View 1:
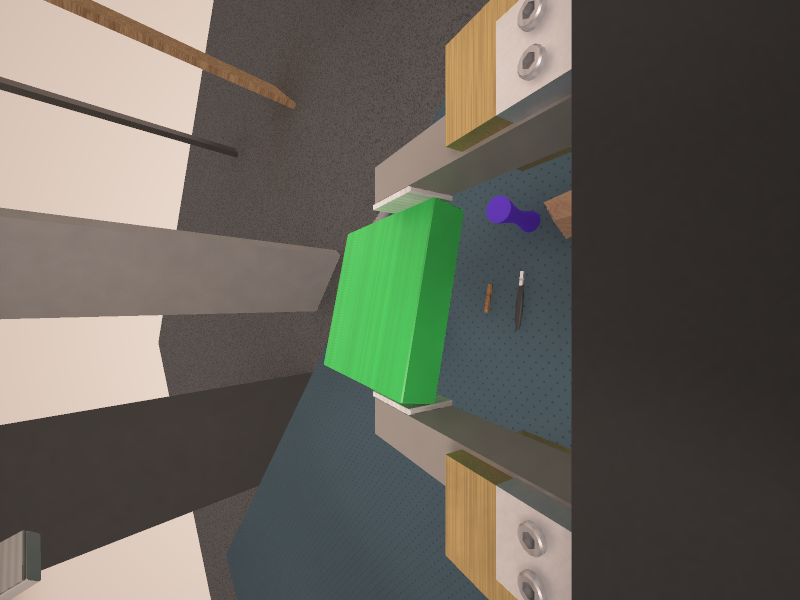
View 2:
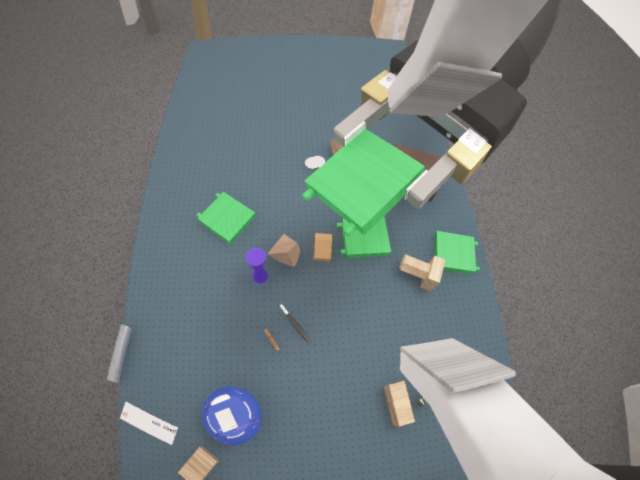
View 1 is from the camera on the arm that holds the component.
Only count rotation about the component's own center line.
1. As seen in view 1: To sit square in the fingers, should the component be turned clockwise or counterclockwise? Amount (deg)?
Counterclockwise, 11 degrees
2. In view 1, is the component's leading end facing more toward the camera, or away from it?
Away
